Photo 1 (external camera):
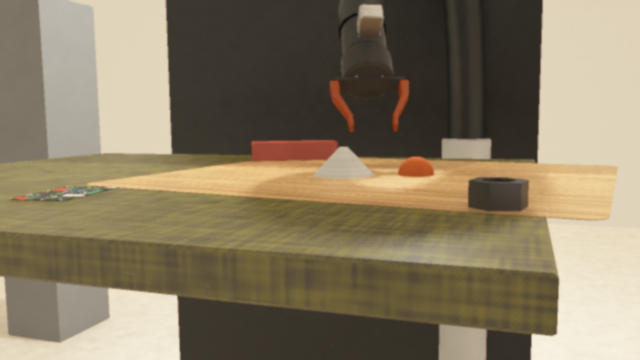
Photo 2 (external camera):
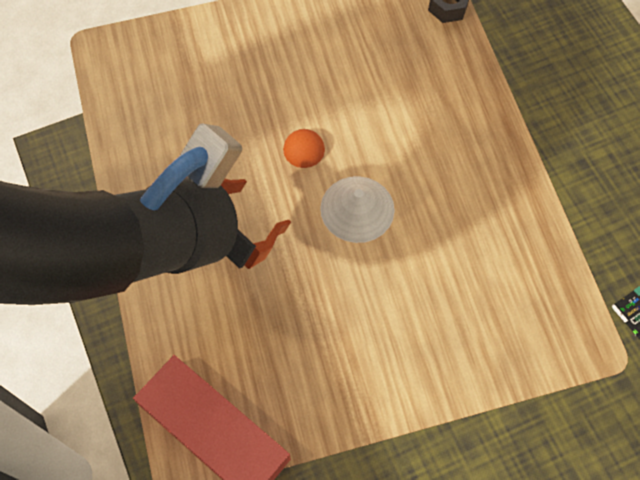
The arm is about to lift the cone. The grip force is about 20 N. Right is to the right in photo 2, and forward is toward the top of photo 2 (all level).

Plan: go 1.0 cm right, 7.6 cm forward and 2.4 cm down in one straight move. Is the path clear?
Yes
